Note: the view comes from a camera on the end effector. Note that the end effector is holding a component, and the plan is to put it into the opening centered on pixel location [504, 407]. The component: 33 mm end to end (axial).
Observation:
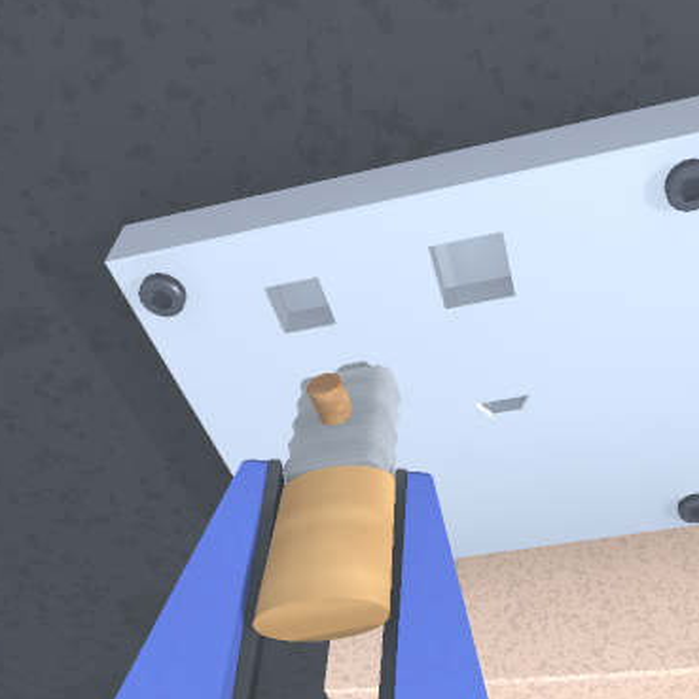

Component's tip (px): (355, 365)
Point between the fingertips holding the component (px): (339, 476)
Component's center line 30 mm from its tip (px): (324, 588)
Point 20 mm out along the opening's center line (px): (511, 509)
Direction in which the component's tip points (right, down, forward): [0.01, -0.72, 0.69]
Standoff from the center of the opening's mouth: 19.7 mm
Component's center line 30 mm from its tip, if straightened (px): (325, 588)
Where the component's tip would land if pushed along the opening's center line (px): (368, 267)
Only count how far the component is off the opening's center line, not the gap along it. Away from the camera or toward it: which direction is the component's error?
Toward the camera.
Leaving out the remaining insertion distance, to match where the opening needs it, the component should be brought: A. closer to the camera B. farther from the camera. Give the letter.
B
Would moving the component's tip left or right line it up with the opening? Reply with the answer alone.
Right
